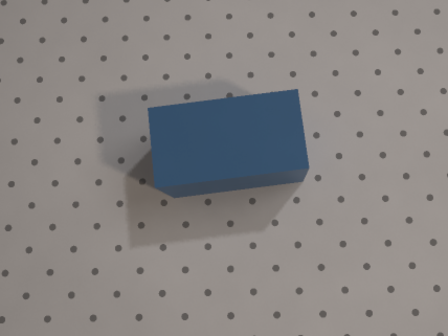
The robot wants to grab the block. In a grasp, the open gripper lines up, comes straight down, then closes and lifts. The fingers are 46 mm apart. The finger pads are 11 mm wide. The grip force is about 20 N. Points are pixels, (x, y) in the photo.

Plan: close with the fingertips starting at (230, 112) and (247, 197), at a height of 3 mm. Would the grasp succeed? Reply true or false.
true
